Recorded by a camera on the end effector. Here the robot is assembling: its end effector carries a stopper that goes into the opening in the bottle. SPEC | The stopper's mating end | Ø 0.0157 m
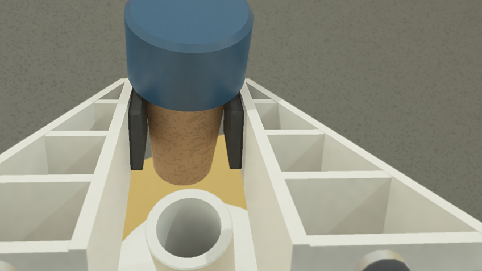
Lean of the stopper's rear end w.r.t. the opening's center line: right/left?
Right
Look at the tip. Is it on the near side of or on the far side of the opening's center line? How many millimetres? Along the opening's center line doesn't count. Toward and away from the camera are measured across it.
Far side, 3.8 mm
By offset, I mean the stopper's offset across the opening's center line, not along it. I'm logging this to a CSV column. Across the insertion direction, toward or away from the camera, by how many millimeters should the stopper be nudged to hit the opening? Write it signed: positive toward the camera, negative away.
3.8
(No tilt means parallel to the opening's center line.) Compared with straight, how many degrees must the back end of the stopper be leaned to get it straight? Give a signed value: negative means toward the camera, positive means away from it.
-6°
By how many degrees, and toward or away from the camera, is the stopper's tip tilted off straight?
6 degrees, toward the camera.
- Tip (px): [182, 162]
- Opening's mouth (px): [188, 226]
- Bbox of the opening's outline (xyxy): [156, 197, 221, 257]
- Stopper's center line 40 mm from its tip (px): [189, 10]
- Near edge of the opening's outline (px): [194, 257]
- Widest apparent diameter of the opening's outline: 66 px
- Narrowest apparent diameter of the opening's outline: 59 px
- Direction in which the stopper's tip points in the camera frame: [-0.09, 0.70, 0.71]
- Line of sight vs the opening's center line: 27°
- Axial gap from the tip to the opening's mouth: 23.7 mm
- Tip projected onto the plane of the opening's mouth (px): [191, 212]
